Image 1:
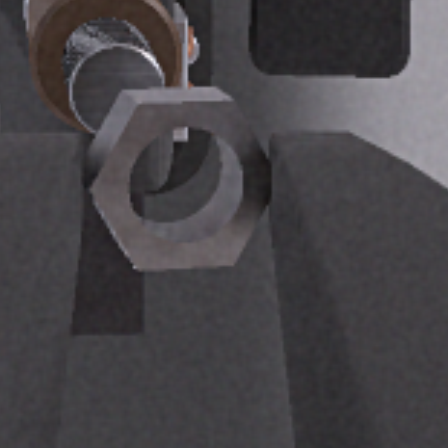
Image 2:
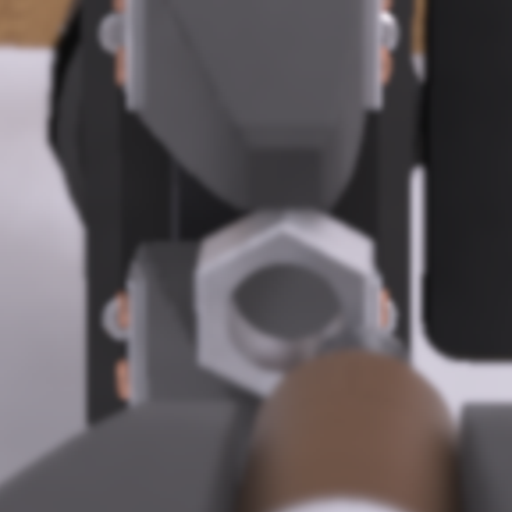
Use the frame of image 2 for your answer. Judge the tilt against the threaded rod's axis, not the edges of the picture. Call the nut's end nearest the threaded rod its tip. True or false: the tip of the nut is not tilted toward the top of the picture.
True
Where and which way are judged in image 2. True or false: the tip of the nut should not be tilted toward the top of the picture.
False
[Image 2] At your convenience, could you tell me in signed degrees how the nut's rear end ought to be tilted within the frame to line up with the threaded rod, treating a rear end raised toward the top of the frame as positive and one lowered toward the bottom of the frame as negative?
-8°
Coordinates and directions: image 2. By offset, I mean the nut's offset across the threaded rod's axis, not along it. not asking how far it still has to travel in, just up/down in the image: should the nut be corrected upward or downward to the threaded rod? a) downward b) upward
a
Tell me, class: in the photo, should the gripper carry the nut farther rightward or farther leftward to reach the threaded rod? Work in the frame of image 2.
It should carry it farther rightward.
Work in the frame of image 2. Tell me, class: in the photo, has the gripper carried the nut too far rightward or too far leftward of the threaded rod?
It has carried it too far leftward.
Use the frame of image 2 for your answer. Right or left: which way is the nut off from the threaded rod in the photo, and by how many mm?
Left, 5.8 mm
